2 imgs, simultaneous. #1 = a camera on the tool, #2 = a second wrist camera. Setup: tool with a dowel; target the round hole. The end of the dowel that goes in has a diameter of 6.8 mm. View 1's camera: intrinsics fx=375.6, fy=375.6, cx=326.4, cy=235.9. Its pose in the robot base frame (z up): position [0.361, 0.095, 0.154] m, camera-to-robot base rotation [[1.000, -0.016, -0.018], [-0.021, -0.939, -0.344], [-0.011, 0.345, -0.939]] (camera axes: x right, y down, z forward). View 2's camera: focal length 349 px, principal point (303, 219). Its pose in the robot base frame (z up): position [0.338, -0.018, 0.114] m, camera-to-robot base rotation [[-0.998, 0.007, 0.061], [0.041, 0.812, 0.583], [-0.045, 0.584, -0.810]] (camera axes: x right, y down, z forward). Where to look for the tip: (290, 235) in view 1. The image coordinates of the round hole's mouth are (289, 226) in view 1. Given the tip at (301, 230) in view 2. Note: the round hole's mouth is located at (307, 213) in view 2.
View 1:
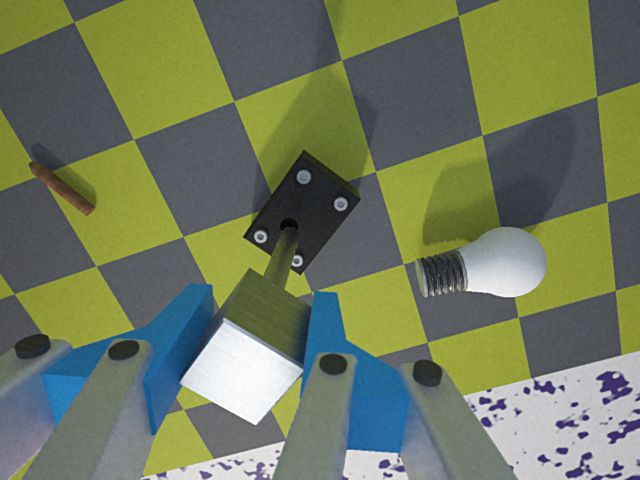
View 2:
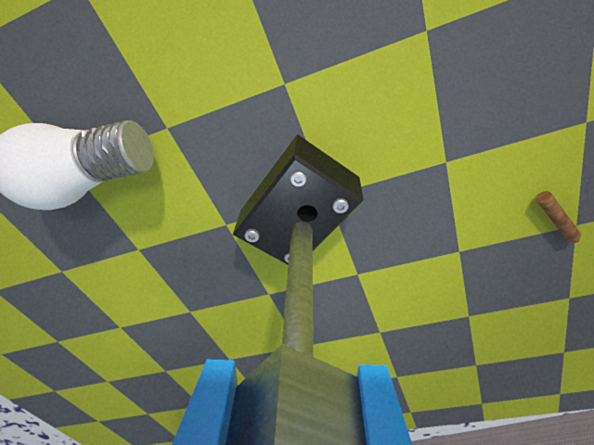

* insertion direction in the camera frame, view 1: [0.01, -0.34, 0.94]
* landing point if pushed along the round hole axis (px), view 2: (303, 213)
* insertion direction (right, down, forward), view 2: [0.05, -0.58, 0.81]
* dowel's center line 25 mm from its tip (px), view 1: (279, 266)
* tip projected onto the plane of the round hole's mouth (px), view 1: (292, 226)
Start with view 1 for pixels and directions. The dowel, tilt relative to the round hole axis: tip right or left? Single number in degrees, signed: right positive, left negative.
+1
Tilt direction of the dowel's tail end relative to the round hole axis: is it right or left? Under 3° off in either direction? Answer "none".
none
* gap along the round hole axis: 9.7 mm
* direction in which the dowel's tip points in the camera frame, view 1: [0.04, -0.37, 0.93]
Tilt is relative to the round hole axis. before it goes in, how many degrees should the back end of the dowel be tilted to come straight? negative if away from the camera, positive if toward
+2°
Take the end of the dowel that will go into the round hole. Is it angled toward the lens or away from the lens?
Toward the lens
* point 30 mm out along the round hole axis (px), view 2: (303, 276)
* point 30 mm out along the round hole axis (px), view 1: (278, 257)
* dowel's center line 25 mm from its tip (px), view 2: (299, 287)
